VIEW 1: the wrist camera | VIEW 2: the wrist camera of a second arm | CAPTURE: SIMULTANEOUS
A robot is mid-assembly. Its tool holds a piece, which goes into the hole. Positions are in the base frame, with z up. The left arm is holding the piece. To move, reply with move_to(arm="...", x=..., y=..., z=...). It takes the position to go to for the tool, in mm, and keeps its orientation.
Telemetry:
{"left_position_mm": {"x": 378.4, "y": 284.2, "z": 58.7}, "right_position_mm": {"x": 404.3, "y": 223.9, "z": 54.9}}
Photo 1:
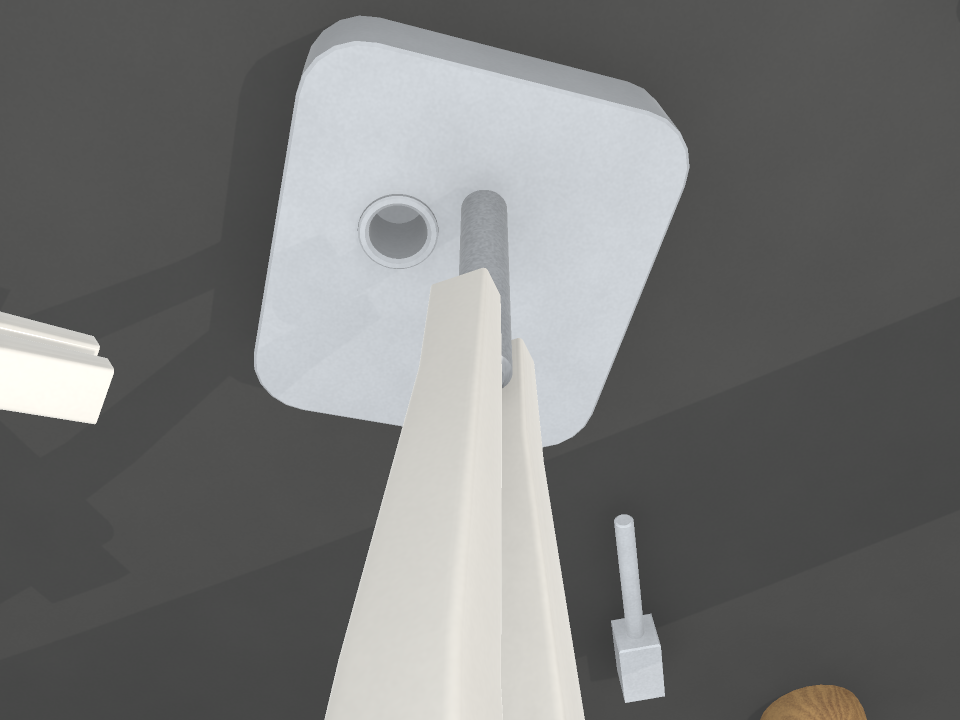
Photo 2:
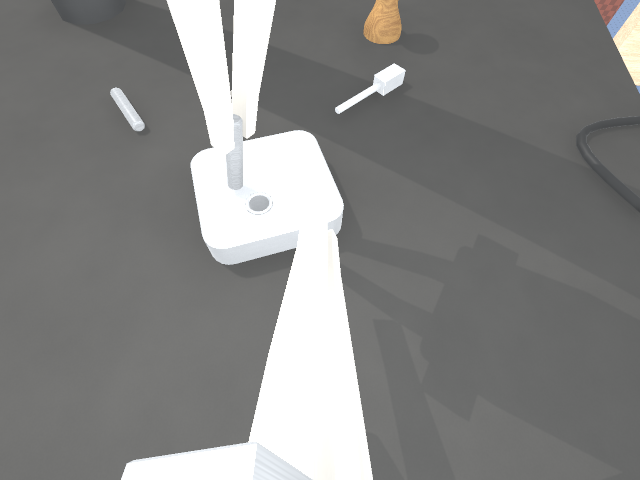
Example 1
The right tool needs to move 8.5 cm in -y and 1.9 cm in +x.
move_to(arm="right", x=423.3, y=138.9, z=54.9)

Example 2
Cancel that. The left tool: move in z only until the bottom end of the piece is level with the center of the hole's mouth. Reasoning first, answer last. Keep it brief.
Now at {"x": 378.4, "y": 284.2, "z": 58.7}
Move by {"x": 0.0, "y": 0.0, "z": -2.0}
x: 378.4 + 0.0 = 378.4
y: 284.2 + 0.0 = 284.2
z: 58.7 - 2.0 = 56.7
=> move_to(arm="left", x=378.4, y=284.2, z=56.7)
